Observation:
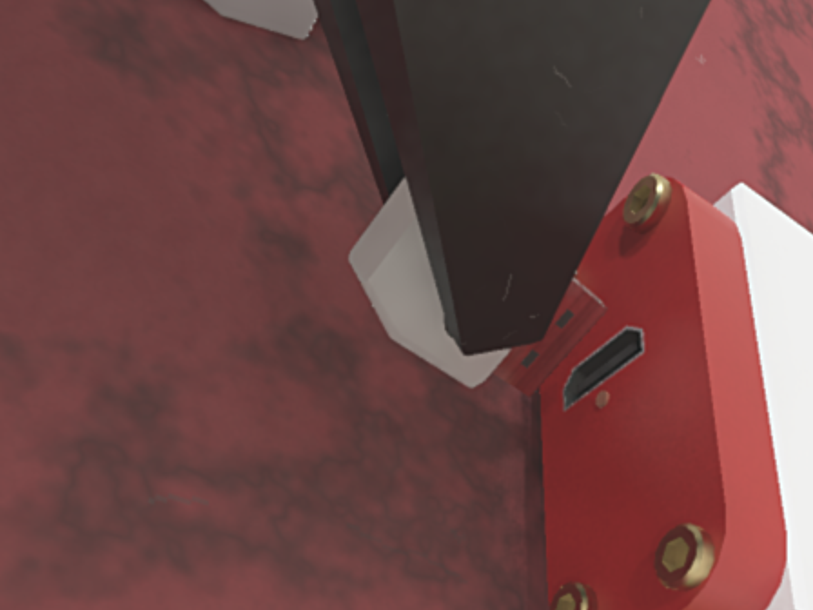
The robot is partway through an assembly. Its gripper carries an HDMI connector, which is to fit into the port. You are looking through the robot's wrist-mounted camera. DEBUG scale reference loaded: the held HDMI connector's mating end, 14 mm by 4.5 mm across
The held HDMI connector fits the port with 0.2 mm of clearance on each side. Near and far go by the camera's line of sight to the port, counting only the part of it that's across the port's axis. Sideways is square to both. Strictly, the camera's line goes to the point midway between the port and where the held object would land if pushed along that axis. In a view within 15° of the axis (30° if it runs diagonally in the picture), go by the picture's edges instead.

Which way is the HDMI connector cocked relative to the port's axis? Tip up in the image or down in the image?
down
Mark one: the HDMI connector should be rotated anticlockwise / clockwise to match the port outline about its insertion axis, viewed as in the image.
clockwise
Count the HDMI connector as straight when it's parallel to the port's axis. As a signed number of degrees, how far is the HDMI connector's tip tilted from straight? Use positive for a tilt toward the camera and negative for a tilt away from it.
-9°
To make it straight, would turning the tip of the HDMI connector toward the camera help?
Yes
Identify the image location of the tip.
(561,345)
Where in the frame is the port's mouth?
(601,365)
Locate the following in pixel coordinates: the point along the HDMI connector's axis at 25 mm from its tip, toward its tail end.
(413,234)
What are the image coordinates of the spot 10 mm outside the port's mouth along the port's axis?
(540,334)
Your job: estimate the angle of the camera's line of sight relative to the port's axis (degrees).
56°
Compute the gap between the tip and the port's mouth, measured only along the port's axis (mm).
7 mm
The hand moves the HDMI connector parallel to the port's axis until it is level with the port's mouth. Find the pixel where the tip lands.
(601,365)
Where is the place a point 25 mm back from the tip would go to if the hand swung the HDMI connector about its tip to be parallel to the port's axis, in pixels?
(384,257)
